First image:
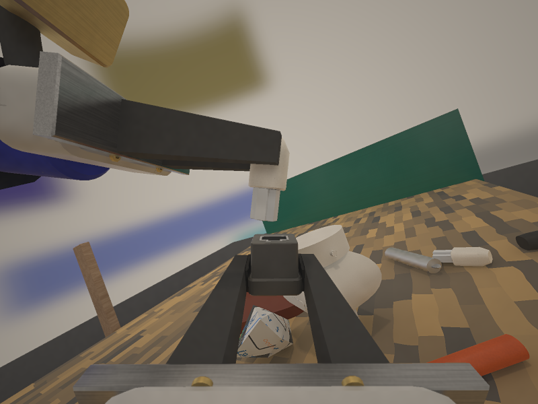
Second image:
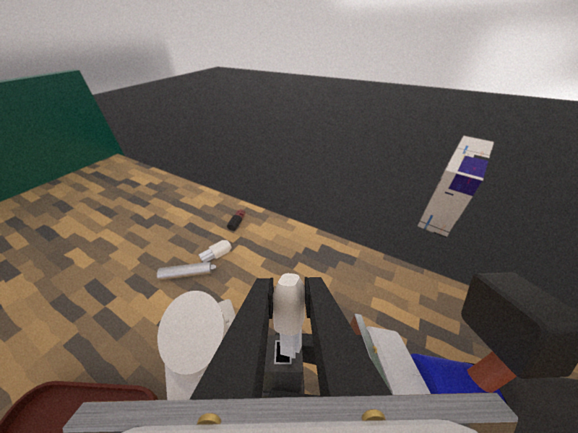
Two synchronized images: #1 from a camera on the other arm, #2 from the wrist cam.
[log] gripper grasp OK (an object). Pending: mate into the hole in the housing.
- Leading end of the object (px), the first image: (263, 219)
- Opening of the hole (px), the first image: (274, 238)
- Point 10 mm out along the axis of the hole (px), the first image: (273, 218)
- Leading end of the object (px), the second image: (290, 347)
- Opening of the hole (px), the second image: (283, 351)
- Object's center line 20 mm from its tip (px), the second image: (289, 314)
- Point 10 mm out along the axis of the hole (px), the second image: (283, 338)
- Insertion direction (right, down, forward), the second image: [-0.03, 0.92, 0.38]
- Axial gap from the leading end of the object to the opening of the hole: 9.8 mm
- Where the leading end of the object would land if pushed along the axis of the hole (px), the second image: (289, 360)
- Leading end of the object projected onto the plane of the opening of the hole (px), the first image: (264, 239)
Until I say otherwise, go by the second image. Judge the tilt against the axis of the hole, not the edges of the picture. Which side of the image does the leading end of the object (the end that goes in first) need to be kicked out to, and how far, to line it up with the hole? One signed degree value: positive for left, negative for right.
3°
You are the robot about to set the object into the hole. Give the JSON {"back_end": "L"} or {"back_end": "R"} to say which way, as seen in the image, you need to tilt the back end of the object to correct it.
{"back_end": "R"}
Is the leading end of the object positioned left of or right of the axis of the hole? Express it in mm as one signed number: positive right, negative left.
3.7
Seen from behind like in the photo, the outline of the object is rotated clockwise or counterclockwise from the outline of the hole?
clockwise
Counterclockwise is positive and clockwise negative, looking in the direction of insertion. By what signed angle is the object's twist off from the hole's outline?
-18°
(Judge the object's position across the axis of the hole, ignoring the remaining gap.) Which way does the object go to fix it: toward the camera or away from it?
Away from the camera, 4.8 mm.
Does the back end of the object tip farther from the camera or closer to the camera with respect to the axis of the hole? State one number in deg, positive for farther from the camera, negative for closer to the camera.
7
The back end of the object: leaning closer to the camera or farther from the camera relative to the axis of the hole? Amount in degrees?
7 degrees farther
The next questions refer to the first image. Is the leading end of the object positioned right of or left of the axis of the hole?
Left
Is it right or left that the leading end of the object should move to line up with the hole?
Right
